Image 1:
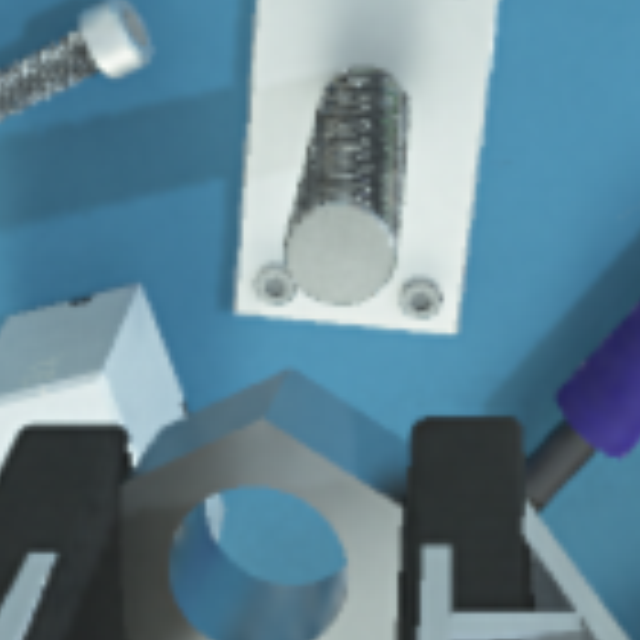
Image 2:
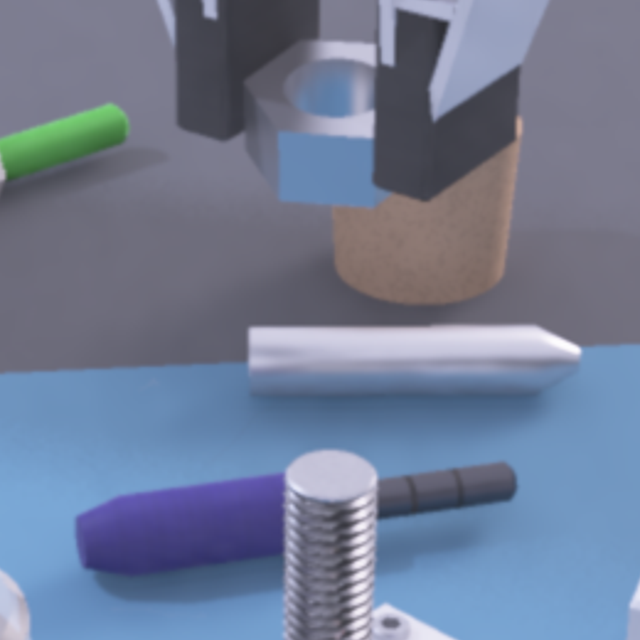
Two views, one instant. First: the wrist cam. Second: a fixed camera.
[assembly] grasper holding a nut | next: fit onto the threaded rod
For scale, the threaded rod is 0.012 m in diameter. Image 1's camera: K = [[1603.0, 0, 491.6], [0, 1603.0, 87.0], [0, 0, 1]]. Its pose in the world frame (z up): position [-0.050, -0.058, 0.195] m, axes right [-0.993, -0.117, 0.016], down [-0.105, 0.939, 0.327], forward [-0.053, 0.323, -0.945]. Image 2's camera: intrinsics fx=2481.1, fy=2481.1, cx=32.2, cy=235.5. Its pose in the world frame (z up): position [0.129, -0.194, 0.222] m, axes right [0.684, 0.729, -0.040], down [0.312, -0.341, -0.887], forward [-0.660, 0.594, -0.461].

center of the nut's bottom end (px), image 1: [287, 507]
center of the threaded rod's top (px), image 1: [339, 256]
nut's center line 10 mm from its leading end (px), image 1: [258, 570]
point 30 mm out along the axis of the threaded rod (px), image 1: [313, 409]
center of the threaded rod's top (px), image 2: [331, 473]
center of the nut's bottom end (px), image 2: [336, 158]
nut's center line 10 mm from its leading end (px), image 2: [337, 88]
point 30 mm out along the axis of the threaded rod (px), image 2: [334, 267]
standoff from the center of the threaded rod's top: 45.4 mm
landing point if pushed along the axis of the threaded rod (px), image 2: [331, 477]
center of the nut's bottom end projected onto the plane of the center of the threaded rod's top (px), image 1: [334, 249]
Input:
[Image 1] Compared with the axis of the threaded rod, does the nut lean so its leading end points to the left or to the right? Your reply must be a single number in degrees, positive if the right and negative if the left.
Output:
6.5
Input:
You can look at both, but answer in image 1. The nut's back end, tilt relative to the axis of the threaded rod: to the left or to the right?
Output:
left
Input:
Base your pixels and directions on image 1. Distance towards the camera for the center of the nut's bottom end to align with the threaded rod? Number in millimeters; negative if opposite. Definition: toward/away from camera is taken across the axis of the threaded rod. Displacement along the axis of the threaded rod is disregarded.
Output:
-0.7
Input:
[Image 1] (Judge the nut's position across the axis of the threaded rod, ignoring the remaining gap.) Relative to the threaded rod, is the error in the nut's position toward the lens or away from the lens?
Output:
Toward the lens
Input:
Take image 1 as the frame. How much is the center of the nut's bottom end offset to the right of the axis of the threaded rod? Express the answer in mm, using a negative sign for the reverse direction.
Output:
-0.6
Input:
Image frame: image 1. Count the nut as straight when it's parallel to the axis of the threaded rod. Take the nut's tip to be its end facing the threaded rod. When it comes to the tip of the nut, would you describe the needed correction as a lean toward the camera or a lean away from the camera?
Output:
Toward
